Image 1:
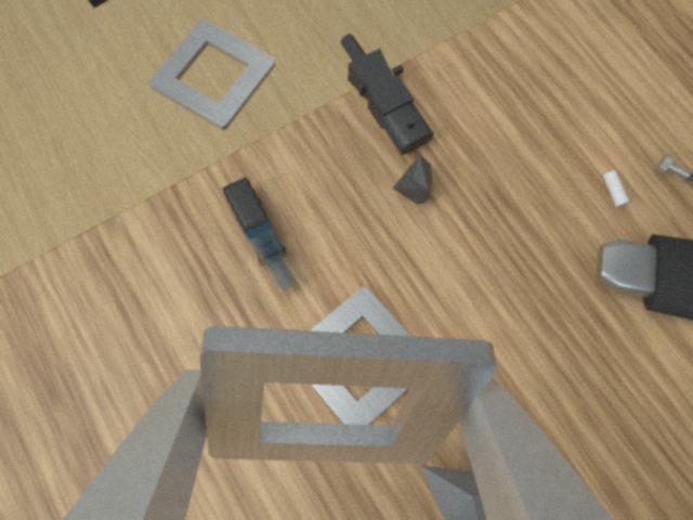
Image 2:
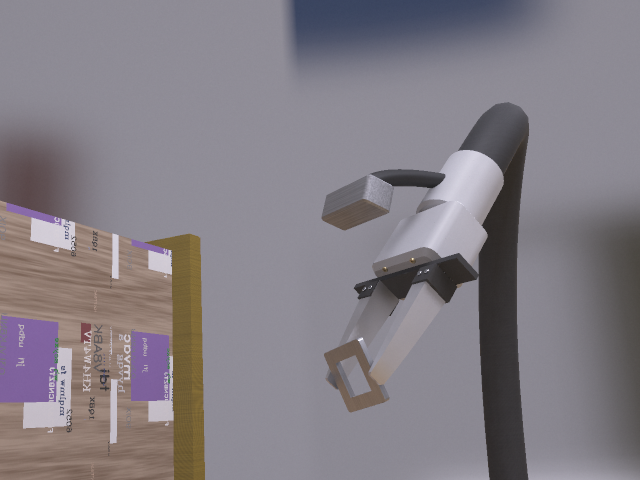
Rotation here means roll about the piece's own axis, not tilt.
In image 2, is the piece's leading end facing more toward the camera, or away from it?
toward
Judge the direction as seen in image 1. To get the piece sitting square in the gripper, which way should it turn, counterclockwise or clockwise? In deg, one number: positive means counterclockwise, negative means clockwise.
8
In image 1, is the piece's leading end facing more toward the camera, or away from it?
away
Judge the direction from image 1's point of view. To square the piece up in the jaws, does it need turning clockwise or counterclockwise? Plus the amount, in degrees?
counterclockwise, 8 deg
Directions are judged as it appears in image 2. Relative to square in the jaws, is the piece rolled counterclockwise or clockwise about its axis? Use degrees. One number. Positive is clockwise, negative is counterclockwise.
-8
